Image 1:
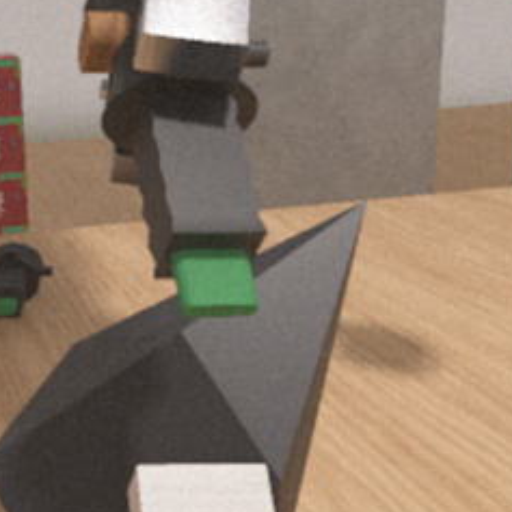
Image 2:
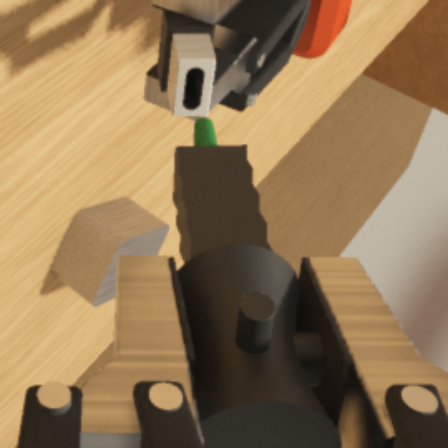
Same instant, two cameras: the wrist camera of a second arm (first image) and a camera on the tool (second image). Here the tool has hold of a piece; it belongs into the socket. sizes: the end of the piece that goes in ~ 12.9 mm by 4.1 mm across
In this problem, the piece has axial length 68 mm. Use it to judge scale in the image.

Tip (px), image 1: (220, 311)

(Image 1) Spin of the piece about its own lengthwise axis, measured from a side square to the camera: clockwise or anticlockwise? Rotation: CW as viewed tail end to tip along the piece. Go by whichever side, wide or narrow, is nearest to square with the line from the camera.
Anticlockwise
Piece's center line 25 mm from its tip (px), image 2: (218, 228)
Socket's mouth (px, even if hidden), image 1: (194, 475)
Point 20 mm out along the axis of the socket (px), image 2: (205, 141)
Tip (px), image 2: (202, 138)
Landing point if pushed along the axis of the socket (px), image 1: (247, 481)
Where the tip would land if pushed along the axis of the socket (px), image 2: (185, 61)

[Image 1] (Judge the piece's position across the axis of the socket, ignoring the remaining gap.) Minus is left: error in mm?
7.3 mm

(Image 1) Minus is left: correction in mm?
-7.3 mm
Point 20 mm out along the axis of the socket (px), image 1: (178, 352)

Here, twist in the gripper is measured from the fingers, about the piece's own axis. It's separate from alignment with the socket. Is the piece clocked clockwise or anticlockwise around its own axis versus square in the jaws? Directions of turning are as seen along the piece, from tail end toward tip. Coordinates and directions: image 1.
Anticlockwise
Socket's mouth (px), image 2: (193, 89)
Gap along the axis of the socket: 28.7 mm

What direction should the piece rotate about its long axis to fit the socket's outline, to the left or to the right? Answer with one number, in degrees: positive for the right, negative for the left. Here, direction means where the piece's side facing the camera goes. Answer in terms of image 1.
-4
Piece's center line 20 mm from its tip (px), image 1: (199, 209)

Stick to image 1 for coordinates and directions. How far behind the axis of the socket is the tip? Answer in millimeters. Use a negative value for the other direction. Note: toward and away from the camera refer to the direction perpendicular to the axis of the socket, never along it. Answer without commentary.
4.8

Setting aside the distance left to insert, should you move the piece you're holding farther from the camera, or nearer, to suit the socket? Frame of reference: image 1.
Nearer
